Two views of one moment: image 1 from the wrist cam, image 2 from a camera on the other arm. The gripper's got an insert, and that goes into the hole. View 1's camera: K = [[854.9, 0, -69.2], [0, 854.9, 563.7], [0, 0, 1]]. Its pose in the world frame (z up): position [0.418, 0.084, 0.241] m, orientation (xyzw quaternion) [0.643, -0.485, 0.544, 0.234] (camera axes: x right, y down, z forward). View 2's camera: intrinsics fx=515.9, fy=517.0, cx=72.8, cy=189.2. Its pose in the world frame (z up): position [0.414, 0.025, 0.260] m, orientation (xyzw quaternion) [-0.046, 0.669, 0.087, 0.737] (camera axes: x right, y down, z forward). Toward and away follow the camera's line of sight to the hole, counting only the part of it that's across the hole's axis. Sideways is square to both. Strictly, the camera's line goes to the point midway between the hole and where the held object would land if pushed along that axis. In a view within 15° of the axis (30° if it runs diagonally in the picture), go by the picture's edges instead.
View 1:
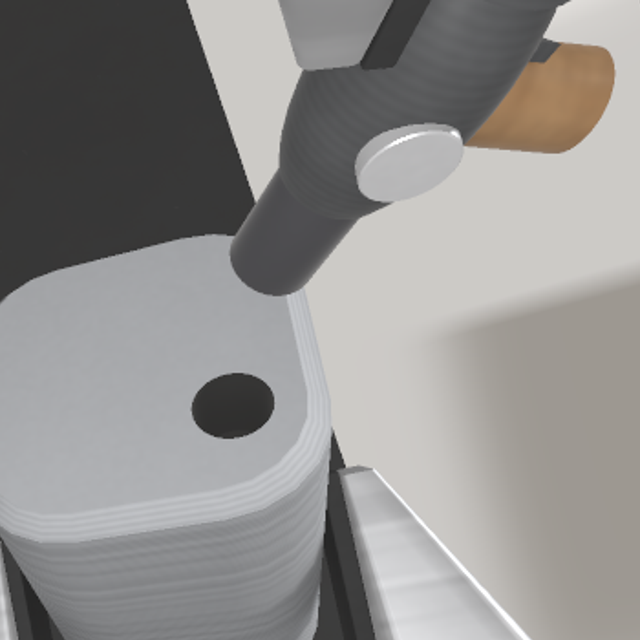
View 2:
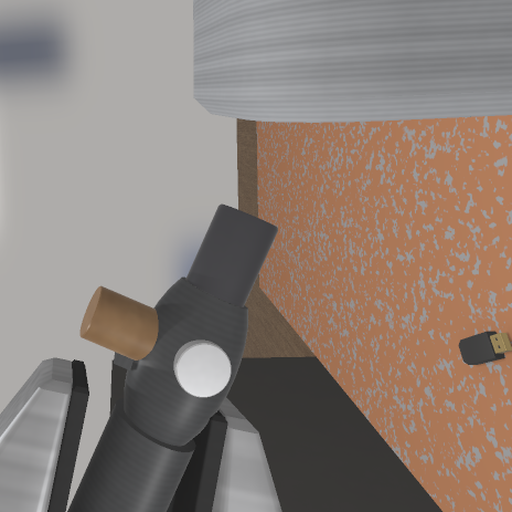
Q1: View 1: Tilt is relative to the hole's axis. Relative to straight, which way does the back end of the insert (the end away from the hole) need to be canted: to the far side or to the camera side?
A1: Far side
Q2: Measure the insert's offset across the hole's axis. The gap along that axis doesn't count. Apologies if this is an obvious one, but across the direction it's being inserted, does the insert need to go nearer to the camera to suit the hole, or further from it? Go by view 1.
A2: nearer
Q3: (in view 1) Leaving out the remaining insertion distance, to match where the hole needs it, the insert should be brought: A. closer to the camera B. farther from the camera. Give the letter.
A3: A
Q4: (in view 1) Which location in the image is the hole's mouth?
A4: (232, 405)
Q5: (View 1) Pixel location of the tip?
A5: (268, 261)
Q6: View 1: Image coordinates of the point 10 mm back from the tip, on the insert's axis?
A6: (355, 142)
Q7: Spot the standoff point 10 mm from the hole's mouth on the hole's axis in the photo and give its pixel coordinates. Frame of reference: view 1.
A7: (223, 314)
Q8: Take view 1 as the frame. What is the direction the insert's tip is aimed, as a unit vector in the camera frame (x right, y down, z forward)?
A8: [-0.10, 0.32, 0.94]
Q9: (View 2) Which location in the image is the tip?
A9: (248, 215)
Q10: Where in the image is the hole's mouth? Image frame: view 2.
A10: (312, 117)
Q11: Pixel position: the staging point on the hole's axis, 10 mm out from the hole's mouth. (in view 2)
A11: (307, 239)
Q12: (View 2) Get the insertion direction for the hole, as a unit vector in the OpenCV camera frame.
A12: [-0.05, -0.98, -0.19]
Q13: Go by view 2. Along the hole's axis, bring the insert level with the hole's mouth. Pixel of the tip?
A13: (250, 116)
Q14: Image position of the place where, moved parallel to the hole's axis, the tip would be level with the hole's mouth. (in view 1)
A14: (271, 348)
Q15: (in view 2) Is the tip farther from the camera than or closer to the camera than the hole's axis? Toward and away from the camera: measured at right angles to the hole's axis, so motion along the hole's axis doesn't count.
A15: Farther
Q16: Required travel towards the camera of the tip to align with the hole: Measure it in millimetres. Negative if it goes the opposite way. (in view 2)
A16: +2.9
